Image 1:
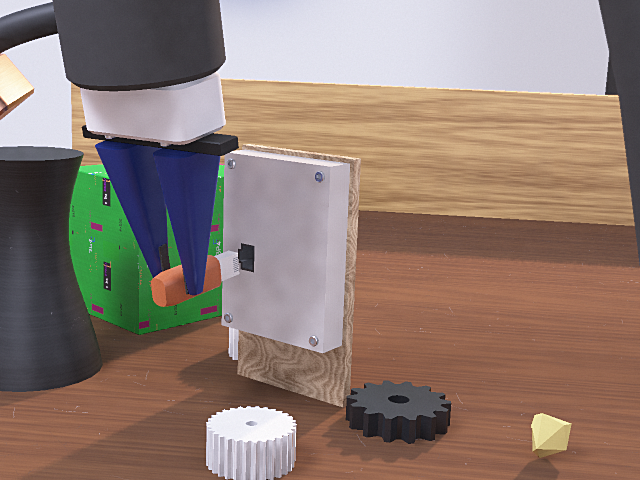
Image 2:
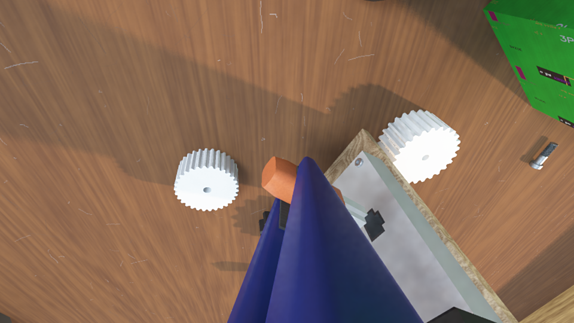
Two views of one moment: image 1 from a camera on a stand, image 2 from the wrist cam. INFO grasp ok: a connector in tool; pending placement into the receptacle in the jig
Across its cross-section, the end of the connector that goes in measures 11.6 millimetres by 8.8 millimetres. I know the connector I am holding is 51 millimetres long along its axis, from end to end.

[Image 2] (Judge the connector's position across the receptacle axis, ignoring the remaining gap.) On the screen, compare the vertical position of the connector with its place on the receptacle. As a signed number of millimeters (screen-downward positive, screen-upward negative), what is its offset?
-1 mm
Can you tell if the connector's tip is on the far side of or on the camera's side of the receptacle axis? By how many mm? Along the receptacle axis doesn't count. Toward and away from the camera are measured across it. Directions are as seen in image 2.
0 mm
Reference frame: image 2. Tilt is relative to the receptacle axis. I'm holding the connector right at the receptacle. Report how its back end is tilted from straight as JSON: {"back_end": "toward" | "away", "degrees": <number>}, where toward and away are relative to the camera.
{"back_end": "away", "degrees": 4}
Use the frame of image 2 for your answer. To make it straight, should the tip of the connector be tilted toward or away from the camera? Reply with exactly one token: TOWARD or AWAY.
AWAY
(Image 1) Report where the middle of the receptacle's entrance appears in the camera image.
(247, 257)
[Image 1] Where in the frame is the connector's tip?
(234, 262)
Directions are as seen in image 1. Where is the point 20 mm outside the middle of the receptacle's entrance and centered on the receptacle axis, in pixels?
(221, 264)
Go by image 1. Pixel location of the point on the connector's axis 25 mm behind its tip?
(198, 276)
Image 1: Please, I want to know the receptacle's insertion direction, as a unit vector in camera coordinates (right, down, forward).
[0.59, -0.15, 0.79]
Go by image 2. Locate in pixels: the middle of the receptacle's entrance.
(371, 224)
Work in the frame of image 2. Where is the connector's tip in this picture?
(358, 218)
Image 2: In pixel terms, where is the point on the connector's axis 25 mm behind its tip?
(317, 197)
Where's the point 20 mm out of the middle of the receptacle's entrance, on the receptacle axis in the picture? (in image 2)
(341, 215)
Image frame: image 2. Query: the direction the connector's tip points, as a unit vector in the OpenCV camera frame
[0.81, 0.45, 0.37]
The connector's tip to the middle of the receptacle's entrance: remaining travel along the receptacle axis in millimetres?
10 mm
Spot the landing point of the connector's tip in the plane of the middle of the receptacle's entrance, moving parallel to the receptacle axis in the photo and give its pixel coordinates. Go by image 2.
(372, 222)
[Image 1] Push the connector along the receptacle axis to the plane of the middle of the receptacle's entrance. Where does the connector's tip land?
(246, 259)
